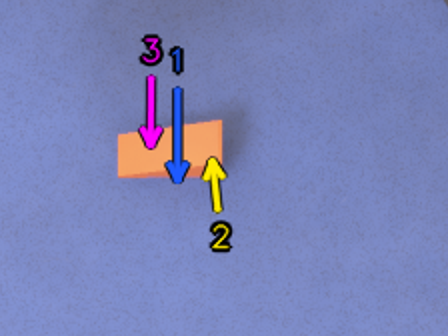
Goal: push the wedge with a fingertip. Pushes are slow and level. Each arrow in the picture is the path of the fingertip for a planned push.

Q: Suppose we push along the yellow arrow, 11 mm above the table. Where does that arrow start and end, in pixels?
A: From [217, 209] to [212, 161]

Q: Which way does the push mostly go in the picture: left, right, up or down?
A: up

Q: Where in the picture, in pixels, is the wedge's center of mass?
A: [183, 151]

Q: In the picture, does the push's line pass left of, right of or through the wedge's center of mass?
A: Right of it

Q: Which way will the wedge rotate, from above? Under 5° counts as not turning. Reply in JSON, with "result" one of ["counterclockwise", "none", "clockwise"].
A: {"result": "counterclockwise"}
